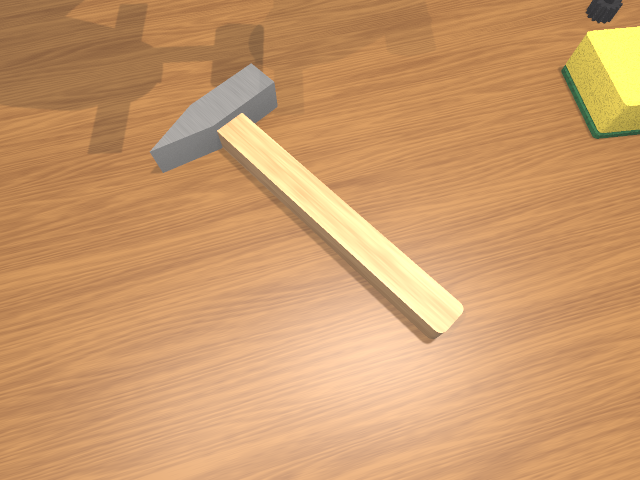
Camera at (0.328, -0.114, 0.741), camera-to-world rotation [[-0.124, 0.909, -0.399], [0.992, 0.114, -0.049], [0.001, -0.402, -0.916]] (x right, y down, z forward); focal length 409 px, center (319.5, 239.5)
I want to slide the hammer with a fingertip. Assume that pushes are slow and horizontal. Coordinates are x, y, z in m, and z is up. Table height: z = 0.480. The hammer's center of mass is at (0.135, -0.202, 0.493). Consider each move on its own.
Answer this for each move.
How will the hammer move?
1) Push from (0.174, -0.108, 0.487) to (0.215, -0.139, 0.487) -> It slides, and turns clockwise by about 20° (seen from above).
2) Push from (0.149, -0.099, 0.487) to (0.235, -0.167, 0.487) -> It slides, and turns clockwise by about 35° (seen from above).
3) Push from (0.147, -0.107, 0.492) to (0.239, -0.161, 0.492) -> It slides, and turns clockwise by about 35° (seen from above).
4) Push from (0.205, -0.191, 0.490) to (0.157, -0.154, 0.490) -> It slides, and turns counterclockwise by about 30° (seen from above).
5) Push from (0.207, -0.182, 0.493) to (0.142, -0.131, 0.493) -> It slides, and turns counterclockwise by about 40° (seen from above).
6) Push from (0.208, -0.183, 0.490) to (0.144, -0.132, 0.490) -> It slides, and turns counterclockwise by about 40° (seen from above).
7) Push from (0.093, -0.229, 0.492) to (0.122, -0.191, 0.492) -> It slides, and turns clockwise by about 30° (seen from above).
